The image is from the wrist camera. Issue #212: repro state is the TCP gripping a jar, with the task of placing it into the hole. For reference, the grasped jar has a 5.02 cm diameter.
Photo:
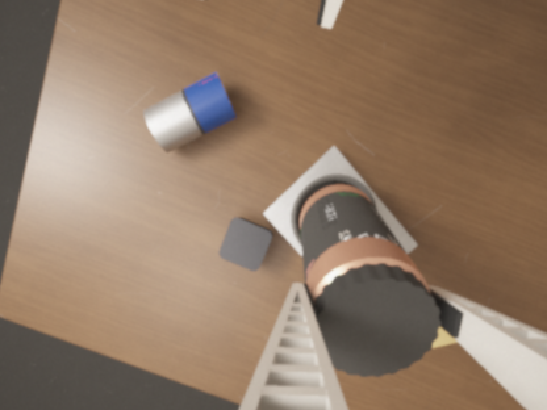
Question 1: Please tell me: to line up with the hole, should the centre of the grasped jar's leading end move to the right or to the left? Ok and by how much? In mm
right, 0.6 mm
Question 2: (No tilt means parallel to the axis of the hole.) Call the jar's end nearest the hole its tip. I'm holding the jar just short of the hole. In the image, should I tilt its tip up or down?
Down
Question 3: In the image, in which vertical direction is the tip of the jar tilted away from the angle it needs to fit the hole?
Up
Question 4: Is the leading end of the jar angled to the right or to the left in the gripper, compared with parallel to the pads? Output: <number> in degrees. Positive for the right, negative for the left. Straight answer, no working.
+2
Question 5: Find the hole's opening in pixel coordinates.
(334, 218)
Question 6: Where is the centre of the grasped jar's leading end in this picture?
(336, 221)
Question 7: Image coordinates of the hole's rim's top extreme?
(335, 180)
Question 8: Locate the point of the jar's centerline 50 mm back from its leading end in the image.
(347, 252)
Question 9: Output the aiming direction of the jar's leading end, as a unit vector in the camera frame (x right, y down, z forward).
[0.04, -0.53, 0.85]
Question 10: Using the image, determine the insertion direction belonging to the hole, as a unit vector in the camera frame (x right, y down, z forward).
[0.03, -0.22, 0.98]
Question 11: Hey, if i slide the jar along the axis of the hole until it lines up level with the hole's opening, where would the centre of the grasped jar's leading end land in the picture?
(333, 220)
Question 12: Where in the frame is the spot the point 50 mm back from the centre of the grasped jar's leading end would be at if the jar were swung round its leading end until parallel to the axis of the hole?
(350, 222)
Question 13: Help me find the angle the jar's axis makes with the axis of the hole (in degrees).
19°
